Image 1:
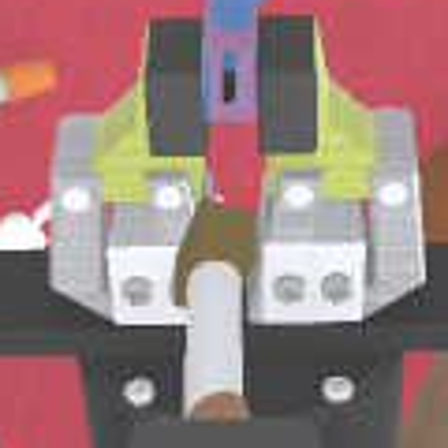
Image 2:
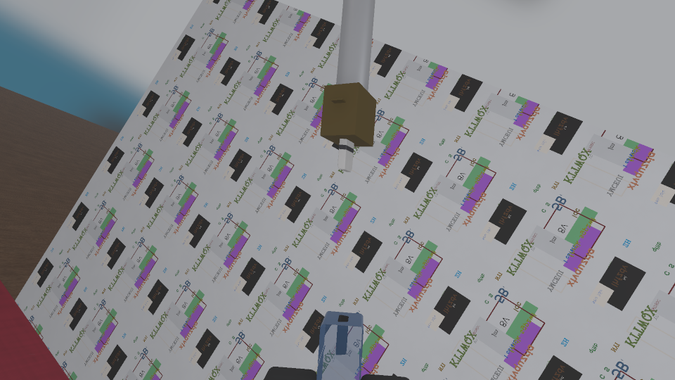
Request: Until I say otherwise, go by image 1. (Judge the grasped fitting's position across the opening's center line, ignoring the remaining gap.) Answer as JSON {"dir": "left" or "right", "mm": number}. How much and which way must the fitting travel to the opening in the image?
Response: {"dir": "right", "mm": 1}
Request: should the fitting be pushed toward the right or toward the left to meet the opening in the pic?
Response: toward the right
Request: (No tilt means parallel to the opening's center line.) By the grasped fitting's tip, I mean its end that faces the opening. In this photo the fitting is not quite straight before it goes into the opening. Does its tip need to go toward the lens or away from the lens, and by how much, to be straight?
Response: Away from the lens, 2.3°
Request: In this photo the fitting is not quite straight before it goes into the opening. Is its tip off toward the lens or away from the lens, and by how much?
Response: Toward the lens, 2.3°
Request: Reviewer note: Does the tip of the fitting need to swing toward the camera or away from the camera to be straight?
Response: The tip needs to swing 2.3° away from the camera.
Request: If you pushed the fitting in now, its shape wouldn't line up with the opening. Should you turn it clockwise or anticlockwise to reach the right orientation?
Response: Turn it anticlockwise.
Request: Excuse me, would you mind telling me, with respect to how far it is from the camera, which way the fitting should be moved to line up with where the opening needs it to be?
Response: Nearer the camera
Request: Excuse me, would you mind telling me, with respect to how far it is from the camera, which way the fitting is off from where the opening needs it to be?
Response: Too far from the camera
